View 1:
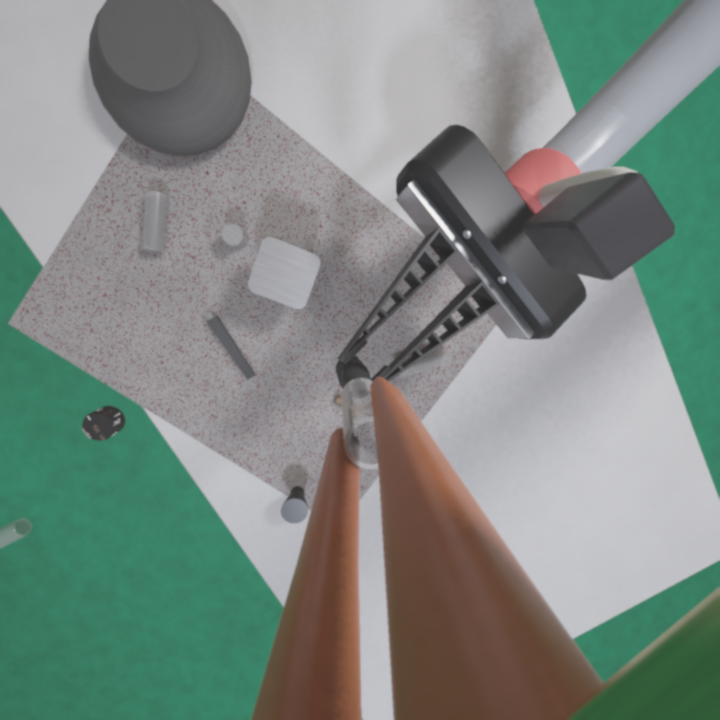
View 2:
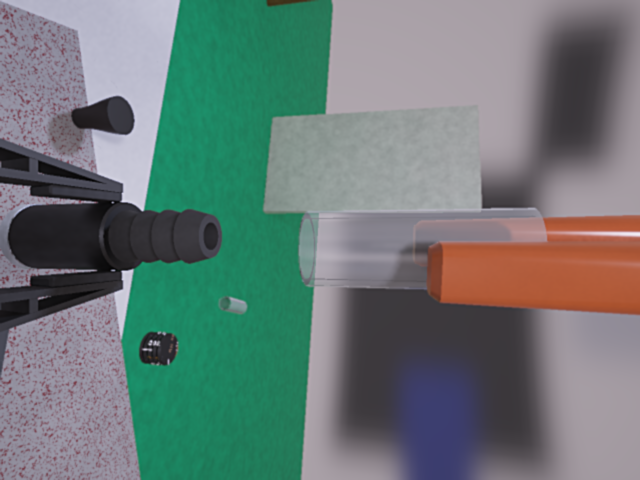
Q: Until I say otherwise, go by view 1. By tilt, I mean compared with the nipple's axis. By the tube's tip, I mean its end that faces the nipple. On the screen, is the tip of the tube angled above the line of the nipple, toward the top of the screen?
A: Yes
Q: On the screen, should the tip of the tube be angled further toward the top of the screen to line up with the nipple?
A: No
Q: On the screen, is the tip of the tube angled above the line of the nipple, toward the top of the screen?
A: Yes
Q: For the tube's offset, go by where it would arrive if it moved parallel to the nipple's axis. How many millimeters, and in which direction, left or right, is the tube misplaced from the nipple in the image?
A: 2.6 mm, left
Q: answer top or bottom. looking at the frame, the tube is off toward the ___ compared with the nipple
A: top
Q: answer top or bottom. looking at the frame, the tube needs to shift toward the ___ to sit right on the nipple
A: bottom
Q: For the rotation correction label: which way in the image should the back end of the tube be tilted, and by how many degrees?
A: Right, 3°
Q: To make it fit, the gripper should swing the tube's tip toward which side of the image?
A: Left
